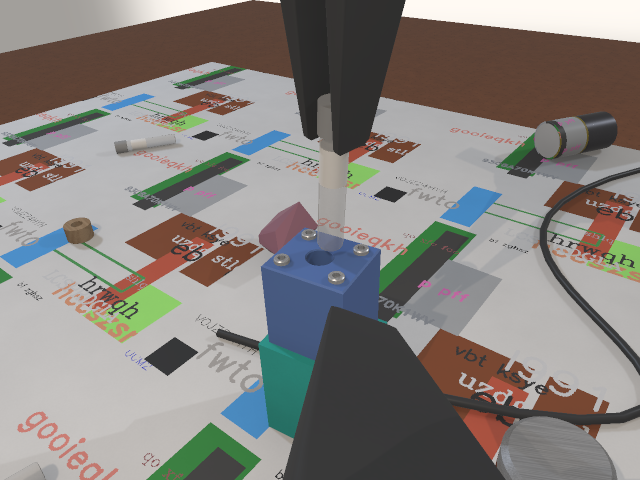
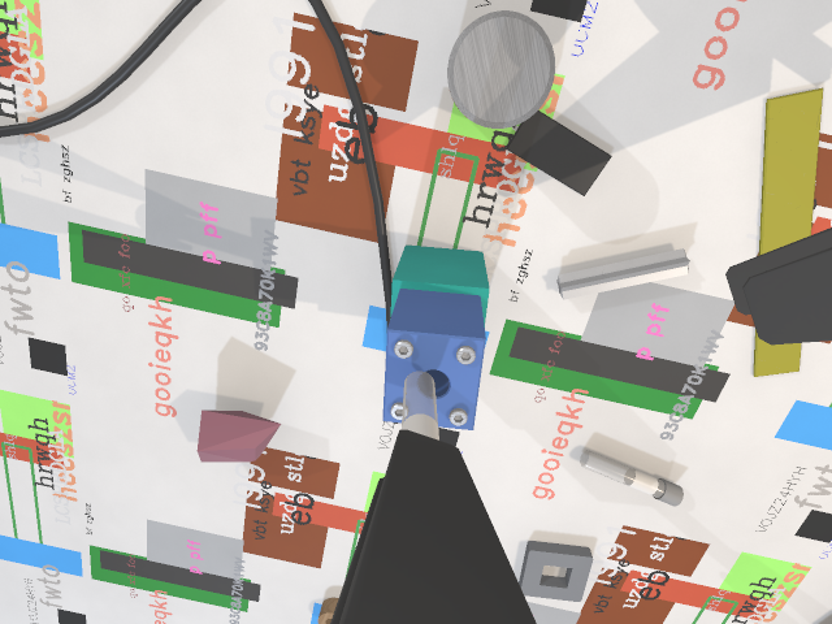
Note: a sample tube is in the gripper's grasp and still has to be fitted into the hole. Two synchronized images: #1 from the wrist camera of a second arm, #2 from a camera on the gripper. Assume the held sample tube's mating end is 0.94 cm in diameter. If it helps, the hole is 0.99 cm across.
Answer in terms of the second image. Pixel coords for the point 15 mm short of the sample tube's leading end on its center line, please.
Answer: (419, 407)
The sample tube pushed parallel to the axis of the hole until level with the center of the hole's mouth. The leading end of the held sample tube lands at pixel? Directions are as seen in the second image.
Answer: (420, 377)
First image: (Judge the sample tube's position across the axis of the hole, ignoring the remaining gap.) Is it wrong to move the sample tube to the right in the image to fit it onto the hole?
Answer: Yes
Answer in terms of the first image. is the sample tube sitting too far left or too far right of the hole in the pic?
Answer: too far right
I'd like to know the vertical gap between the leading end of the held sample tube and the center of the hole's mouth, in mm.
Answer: 3.7 mm
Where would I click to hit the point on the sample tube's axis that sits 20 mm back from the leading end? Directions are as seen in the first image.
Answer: (332, 198)
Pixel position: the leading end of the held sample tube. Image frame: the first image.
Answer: (330, 244)
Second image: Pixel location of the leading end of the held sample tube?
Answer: (419, 383)
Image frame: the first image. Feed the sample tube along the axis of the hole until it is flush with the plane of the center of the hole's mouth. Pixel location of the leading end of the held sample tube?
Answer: (330, 252)
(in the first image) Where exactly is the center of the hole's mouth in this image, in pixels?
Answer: (319, 257)
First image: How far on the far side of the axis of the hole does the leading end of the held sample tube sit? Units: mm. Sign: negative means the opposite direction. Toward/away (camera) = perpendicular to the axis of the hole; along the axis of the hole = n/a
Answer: 2.8
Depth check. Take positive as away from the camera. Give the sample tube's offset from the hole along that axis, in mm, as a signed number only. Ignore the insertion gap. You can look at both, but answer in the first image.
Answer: +2.8
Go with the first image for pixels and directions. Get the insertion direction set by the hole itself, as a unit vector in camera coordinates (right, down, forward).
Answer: [0.02, 0.83, 0.55]
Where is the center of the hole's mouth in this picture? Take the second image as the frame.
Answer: (433, 384)
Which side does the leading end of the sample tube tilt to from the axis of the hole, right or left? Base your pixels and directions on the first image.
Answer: Left
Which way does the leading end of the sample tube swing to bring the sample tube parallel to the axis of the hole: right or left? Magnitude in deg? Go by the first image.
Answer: Right, 2.7 degrees
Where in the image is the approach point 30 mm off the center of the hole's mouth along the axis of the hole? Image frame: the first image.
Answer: (317, 183)
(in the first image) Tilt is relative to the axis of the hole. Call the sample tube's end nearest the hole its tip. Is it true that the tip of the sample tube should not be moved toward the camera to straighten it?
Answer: No
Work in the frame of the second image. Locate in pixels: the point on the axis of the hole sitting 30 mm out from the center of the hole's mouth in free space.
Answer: (428, 444)
